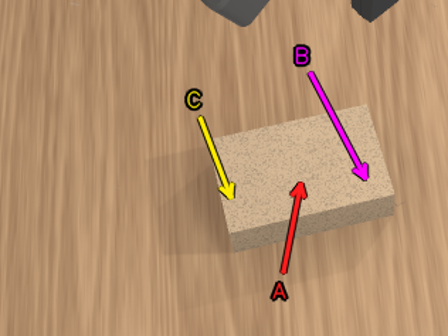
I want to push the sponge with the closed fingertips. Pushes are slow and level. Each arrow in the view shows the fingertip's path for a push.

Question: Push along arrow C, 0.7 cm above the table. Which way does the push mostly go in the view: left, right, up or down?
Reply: down

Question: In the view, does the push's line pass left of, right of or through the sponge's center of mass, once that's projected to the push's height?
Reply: Left of it

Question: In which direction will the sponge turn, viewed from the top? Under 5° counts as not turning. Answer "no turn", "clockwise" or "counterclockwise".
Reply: counterclockwise
